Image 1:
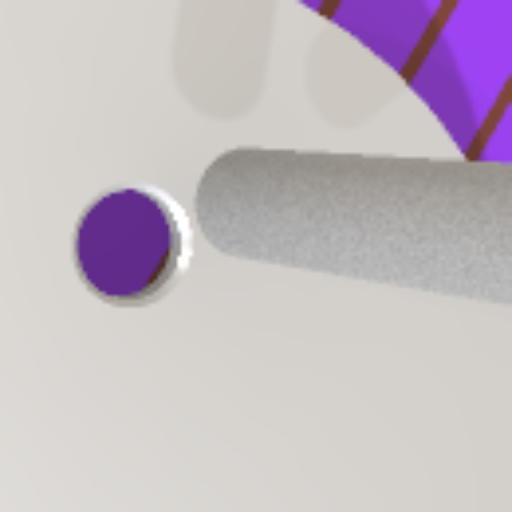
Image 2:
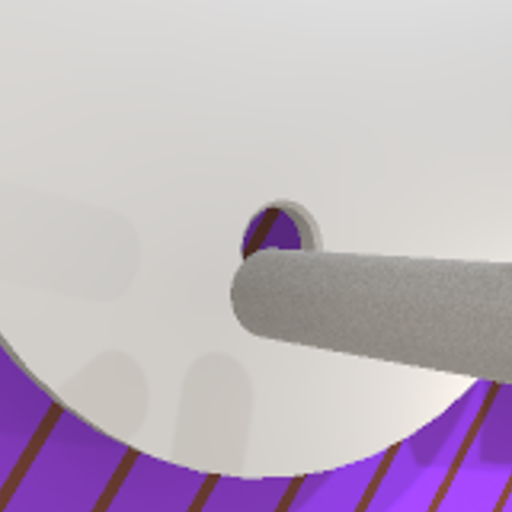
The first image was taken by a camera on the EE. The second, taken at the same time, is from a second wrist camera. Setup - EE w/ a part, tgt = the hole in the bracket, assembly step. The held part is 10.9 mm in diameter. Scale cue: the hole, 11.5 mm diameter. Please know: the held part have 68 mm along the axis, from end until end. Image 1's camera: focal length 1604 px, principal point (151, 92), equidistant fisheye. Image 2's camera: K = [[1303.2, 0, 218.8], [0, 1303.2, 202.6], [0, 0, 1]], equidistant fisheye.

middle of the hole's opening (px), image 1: (132, 245)
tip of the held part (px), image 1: (244, 202)
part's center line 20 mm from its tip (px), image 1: (354, 215)
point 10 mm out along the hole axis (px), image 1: (166, 253)
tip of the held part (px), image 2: (271, 293)
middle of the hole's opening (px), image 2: (282, 249)
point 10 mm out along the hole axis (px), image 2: (327, 252)
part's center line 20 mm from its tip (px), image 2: (358, 304)
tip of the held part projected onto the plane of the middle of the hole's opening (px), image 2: (228, 288)
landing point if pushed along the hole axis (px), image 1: (206, 197)

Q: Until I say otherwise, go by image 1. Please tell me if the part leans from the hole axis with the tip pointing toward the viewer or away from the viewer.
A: toward

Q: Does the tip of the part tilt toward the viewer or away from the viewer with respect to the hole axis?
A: toward

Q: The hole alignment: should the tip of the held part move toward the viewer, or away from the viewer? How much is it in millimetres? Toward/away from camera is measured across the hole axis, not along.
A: toward, 7.2 mm
